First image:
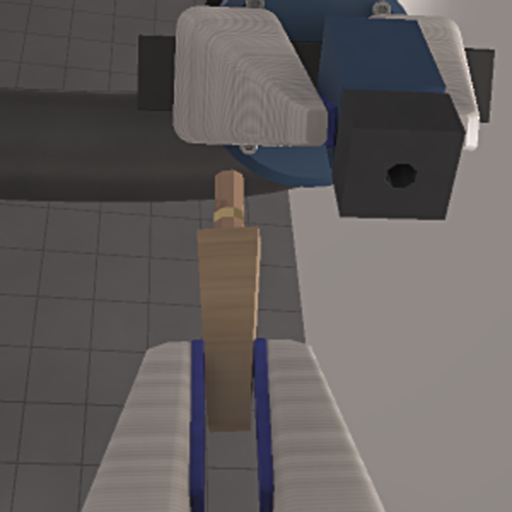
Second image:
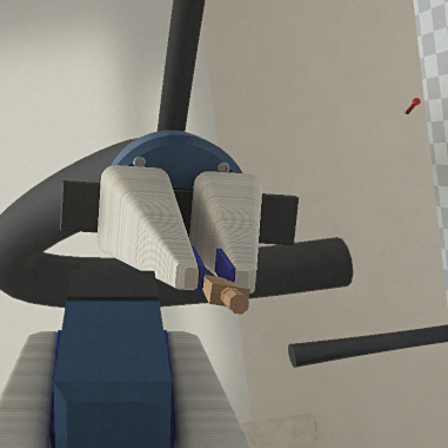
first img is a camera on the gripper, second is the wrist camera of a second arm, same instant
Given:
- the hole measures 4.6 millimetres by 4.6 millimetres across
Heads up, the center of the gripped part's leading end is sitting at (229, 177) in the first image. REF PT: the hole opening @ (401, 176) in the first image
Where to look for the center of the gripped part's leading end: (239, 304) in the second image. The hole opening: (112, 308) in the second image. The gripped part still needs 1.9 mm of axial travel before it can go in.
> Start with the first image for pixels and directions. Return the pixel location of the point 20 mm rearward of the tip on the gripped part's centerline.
(229, 297)
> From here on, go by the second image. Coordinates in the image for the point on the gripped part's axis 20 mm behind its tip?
(222, 290)
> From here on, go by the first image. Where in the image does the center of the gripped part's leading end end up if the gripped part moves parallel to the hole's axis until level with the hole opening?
(228, 170)
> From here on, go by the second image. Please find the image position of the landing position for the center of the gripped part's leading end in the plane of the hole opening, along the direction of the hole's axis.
(241, 308)
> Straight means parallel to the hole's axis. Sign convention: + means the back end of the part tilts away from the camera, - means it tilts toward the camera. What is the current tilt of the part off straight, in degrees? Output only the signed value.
+18
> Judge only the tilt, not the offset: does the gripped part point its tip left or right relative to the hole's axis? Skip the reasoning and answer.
Right
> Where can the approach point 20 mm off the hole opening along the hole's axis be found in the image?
(112, 268)
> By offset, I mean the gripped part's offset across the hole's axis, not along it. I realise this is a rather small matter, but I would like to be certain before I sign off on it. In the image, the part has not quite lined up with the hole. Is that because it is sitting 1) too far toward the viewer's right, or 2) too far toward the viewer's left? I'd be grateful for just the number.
1
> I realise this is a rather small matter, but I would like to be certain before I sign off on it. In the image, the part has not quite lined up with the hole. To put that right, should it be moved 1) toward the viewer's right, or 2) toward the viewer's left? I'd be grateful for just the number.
2
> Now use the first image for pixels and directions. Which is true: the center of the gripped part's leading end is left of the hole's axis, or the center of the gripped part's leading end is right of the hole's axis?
Left
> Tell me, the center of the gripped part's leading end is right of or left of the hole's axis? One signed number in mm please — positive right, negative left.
-26.1
